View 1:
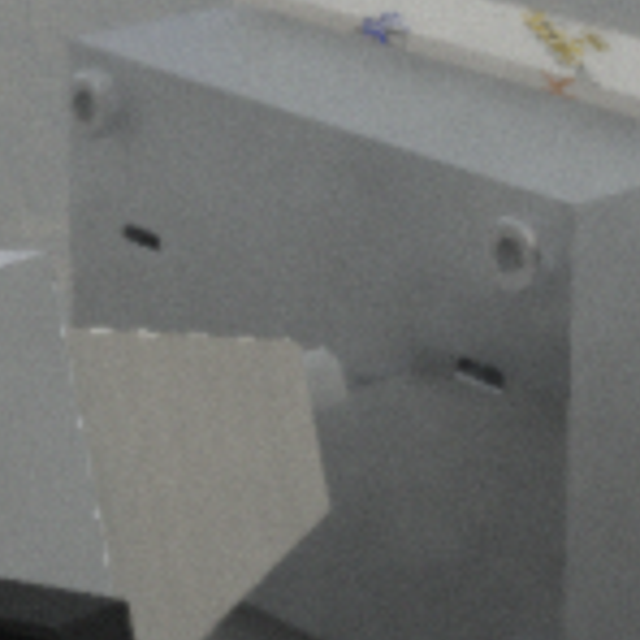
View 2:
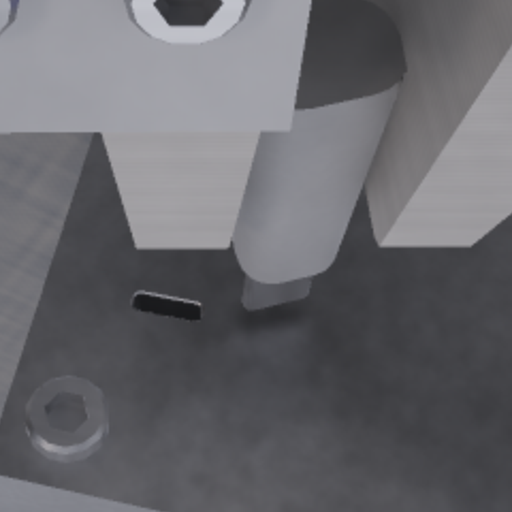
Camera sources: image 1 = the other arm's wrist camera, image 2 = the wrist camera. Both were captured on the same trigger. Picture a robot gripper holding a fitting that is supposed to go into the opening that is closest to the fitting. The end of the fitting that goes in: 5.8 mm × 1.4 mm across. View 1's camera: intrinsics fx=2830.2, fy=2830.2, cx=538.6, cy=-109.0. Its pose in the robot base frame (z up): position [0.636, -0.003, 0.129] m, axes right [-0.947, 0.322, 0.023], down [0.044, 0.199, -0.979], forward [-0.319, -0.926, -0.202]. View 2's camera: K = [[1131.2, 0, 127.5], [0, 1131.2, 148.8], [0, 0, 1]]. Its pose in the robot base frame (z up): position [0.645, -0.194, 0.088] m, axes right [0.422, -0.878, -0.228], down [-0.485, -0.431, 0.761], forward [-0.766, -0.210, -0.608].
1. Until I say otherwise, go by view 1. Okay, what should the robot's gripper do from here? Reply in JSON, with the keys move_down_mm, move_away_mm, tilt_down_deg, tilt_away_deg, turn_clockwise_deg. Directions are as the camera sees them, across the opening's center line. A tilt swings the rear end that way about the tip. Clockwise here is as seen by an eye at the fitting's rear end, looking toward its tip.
{"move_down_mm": 2.7, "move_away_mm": -8.8, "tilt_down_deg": 3, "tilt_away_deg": 2, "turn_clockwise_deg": 27}

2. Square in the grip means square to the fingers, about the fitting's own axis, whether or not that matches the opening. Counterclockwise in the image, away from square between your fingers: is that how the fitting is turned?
Yes
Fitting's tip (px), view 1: (392, 368)
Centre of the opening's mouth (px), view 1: (478, 372)
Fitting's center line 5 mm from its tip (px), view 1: (349, 379)
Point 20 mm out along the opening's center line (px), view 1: (302, 432)
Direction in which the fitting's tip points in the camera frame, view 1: [0.70, -0.07, 0.71]
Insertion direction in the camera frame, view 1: [0.71, -0.13, 0.70]
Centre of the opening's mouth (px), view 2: (167, 306)
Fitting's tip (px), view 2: (275, 297)
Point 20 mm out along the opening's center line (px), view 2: (172, 165)
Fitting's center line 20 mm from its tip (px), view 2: (298, 164)
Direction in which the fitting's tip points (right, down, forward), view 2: [0.02, 0.58, 0.81]
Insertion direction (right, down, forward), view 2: [0.01, 0.63, 0.78]
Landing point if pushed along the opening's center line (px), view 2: (273, 309)
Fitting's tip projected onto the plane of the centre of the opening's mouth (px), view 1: (408, 363)
